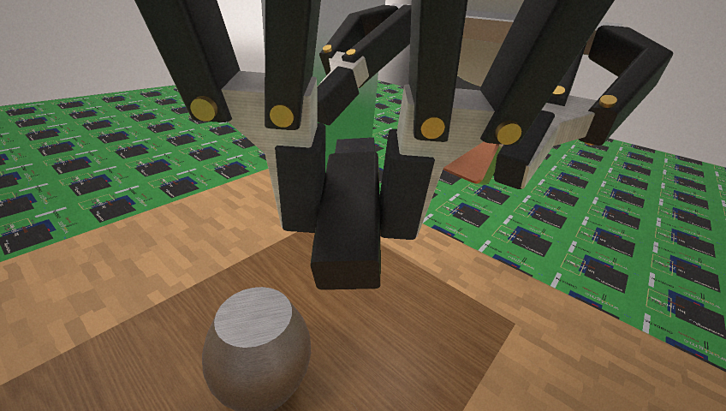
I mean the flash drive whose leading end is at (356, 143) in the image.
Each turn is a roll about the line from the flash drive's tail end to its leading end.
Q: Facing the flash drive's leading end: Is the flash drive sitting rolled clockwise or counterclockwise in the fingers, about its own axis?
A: Clockwise
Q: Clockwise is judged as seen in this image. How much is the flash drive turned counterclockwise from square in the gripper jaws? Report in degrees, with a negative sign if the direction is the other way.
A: 9
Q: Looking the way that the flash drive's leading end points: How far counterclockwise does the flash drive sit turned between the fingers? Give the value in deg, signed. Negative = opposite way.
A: 9
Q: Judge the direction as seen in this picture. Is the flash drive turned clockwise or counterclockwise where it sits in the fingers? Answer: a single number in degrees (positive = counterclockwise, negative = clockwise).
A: 9
